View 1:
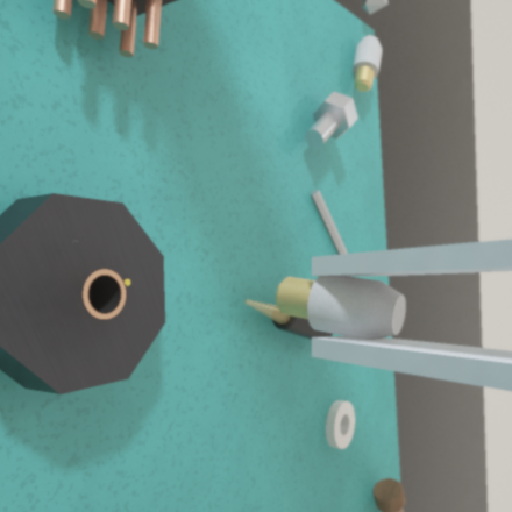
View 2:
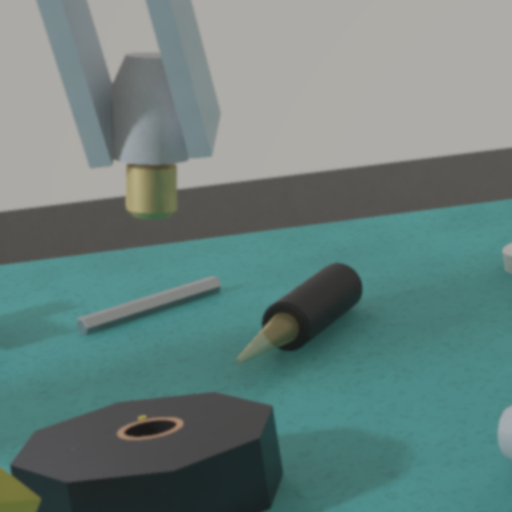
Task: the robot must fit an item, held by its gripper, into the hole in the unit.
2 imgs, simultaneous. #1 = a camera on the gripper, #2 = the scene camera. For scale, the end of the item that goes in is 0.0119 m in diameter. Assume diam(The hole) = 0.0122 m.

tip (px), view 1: [282, 294]
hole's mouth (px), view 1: [105, 294]
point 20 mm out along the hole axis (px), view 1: [151, 294]
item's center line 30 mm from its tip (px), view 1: [370, 309]
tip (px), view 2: [151, 216]
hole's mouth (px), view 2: [150, 428]
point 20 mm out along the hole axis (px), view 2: [135, 346]
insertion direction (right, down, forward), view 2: [0.09, 0.95, 0.28]
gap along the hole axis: 43 mm
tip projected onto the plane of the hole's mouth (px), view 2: [180, 385]
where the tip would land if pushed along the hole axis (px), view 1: [182, 294]
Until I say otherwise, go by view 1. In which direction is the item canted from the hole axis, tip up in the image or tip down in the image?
up
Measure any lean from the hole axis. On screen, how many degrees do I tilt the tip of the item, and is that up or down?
8°, down
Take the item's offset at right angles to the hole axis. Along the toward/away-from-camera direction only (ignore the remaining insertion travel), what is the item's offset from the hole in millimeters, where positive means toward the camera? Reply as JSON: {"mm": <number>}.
{"mm": -32}
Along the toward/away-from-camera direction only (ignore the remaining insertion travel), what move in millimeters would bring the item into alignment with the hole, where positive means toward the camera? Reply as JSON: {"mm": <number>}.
{"mm": 32}
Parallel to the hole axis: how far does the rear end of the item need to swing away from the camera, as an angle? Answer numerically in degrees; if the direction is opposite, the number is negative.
-3
